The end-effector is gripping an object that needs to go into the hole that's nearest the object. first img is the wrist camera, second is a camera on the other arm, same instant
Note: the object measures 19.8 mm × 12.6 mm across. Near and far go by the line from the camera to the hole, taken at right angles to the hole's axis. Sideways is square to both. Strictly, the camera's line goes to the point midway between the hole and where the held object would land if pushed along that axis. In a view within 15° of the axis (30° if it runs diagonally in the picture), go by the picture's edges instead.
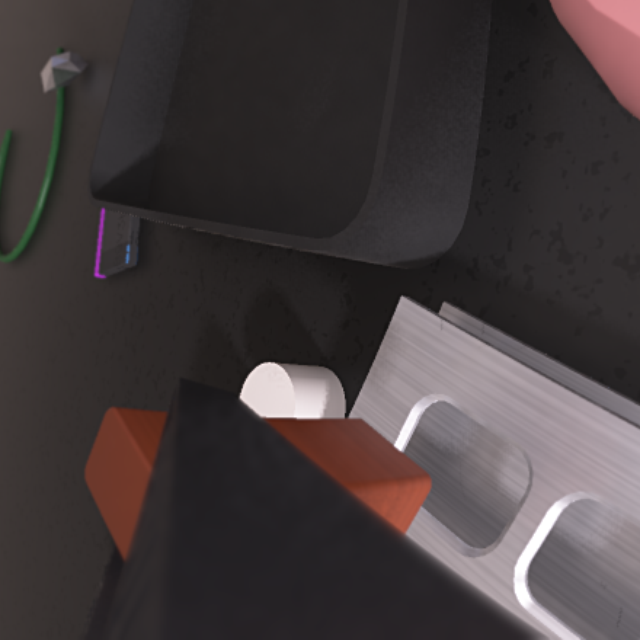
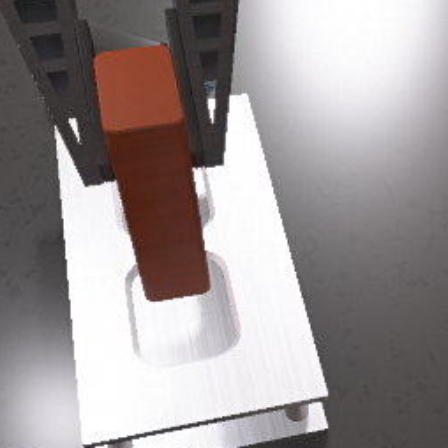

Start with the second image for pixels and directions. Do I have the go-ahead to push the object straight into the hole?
Yes. It's lined up and straight, so push it straight in.
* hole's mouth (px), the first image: (453, 474)
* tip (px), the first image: (378, 477)
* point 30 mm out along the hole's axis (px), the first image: (324, 489)
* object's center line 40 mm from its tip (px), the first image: (145, 486)
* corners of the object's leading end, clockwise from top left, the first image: (357, 413), (437, 479), (399, 545), (326, 475)
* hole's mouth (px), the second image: (181, 306)
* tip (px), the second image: (172, 259)
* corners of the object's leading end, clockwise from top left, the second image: (134, 227), (197, 217), (212, 293), (145, 305)
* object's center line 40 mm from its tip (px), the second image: (141, 102)
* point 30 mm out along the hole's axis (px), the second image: (162, 209)
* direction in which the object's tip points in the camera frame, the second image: [-0.03, 0.61, 0.79]
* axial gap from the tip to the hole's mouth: 17.5 mm
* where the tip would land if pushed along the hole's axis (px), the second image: (183, 312)
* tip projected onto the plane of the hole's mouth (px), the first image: (446, 469)
